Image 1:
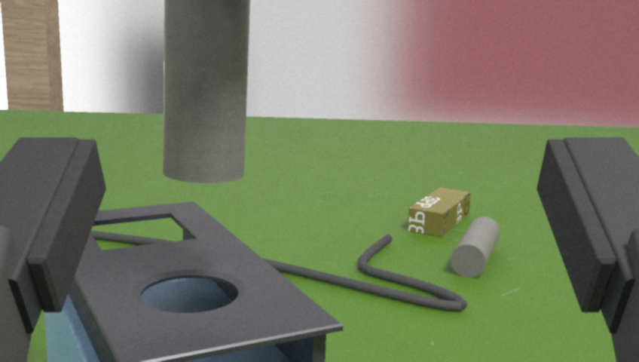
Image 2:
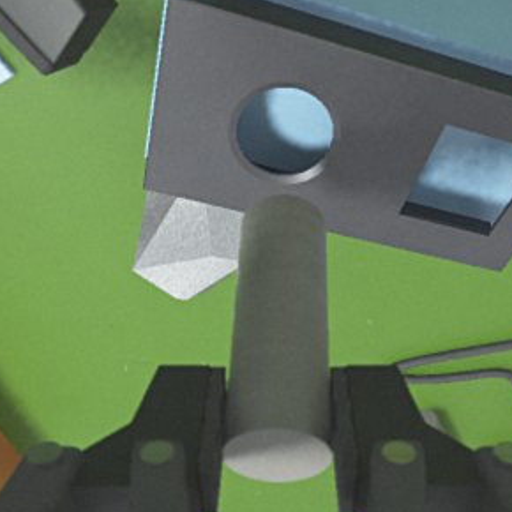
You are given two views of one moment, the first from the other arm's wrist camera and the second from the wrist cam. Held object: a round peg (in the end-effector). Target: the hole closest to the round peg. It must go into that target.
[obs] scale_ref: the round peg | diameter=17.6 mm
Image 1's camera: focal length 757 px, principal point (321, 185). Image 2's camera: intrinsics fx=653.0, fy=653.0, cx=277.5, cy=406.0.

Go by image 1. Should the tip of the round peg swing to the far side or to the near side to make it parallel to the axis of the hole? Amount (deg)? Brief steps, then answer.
If it were straight, the round peg would be seen about 76° from end-on
It's seen about 76° from end-on
Its rear end leans 76 - 76 = 0°
Answer: 0°
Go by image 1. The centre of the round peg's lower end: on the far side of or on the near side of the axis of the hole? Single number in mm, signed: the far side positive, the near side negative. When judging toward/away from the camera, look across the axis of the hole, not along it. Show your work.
Image 1: tip at (203, 173), hole at (190, 289)
Image 2: tip at (283, 229), hole at (284, 136)
Let g be the gap along the axis, d the offset away from image 1's camera, and s the offset to the right in image 1
s ≈ 3.2 mm
In image 1 it looks 25.2 mm out along the axis: 0.92 g + 0.38 d = 25.2
In image 2 it looks 0.0 mm across the axis (right is positive): 0.83 d - 0.55 s = 0.0
Solving: g = 26.5 mm, d = 2.1 mm
Answer: 2.1
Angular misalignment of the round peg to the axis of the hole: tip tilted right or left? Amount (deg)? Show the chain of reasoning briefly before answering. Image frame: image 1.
Tip at (203, 173)
30 mm back along its center line: (206, 33)
If it were straight, that would be at (203, 33)
The difference has a component of 3.7 px right
At about 4.84 px/mm, that's 3.7 / 4.84 = 0.8 mm
Its rear end leans asin(0.8 / 30) = 2° that way, so its tip points left
Answer: Left, 2°
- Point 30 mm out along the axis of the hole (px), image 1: (188, 159)
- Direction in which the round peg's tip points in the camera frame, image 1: [-0.06, 0.97, 0.25]
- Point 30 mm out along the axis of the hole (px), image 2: (283, 226)
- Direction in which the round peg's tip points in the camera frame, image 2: [0.02, -0.84, 0.55]
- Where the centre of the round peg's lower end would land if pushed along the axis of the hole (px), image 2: (284, 151)
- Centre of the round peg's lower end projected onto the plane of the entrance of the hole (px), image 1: (204, 285)
